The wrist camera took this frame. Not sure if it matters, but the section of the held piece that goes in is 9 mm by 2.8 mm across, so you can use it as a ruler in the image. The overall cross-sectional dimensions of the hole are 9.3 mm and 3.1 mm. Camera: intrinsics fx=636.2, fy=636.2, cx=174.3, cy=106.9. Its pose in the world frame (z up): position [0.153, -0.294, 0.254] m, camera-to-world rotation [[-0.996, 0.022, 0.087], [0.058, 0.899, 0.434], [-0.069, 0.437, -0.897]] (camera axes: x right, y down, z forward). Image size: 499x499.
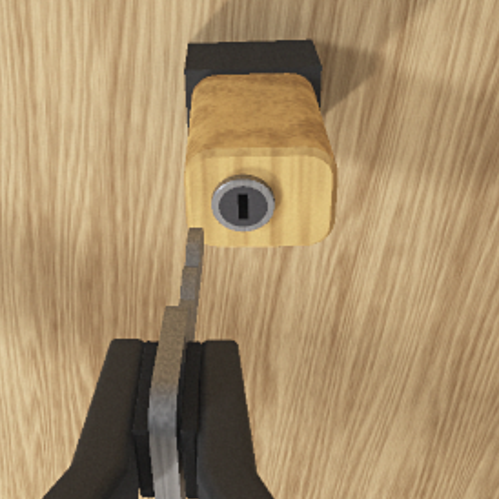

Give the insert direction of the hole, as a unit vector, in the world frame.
[0.00, 0.00, -1.00]
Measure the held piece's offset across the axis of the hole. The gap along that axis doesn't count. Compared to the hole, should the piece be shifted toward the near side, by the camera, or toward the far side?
Toward the far side, 26.6 mm.
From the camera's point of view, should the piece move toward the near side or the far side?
Toward the far side.
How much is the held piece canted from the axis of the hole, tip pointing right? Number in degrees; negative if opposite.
2
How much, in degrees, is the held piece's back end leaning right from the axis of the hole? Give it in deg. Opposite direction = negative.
-2
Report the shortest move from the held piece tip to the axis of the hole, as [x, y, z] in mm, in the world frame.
[-11.1, 26.9, 0.0]
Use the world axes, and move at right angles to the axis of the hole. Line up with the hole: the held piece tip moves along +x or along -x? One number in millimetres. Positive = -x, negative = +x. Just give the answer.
11.1
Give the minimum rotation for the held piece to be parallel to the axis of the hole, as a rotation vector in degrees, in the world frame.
[-1, -2, 0]
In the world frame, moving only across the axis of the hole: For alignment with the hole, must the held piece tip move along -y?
no
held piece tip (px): [197, 233]
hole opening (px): [243, 206]
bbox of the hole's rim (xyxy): [237, 194, 248, 219]
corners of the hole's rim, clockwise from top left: [237, 194], [248, 194], [248, 219], [238, 219]
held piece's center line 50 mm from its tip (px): [170, 432]
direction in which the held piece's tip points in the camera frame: [0.11, -0.42, 0.90]
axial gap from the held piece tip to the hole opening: 48.7 mm
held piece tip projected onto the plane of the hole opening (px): [203, 129]
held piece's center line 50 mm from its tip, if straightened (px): [185, 438]
